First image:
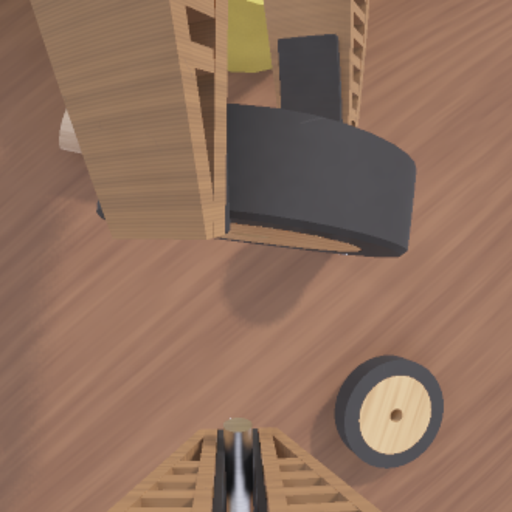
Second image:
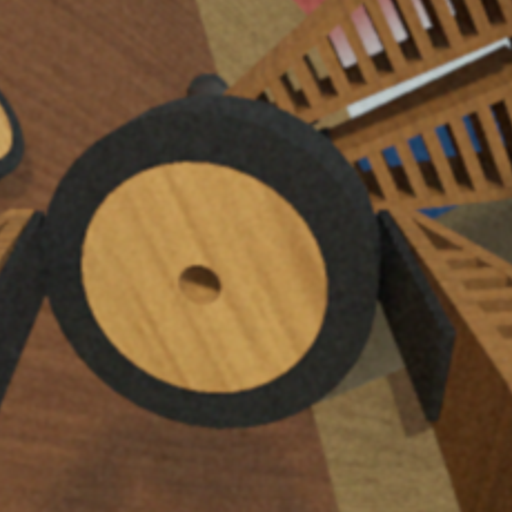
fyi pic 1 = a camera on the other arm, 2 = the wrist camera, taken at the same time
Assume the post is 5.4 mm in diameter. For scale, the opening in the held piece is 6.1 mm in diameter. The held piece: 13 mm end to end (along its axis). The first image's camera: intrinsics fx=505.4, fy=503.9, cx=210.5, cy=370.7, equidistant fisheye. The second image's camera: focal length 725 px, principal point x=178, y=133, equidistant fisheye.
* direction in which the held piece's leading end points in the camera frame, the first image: [-0.12, 0.97, 0.21]
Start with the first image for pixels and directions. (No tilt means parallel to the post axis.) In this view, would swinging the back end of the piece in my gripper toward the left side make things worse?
No
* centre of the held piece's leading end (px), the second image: x=222, y=249
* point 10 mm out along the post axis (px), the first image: x=236, y=375
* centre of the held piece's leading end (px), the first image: x=251, y=235
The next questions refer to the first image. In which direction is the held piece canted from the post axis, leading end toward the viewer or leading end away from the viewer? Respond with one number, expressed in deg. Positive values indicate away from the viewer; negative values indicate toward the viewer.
-12.7
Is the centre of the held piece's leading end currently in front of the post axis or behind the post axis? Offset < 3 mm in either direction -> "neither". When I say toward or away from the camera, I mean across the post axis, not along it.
neither
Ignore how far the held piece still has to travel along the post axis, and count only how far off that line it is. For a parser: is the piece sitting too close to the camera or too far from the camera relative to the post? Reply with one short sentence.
It is too close to the camera.
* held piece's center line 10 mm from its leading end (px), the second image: x=205, y=275
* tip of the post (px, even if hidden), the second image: x=215, y=190
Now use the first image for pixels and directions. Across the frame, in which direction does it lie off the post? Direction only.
right
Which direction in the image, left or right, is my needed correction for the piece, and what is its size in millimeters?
Left, 3.1 mm
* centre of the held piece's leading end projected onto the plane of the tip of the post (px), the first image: x=254, y=429
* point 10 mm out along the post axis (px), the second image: x=216, y=209
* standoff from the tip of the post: 34.9 mm
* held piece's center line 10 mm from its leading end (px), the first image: x=258, y=173
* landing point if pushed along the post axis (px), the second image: x=216, y=173
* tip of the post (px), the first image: x=237, y=424
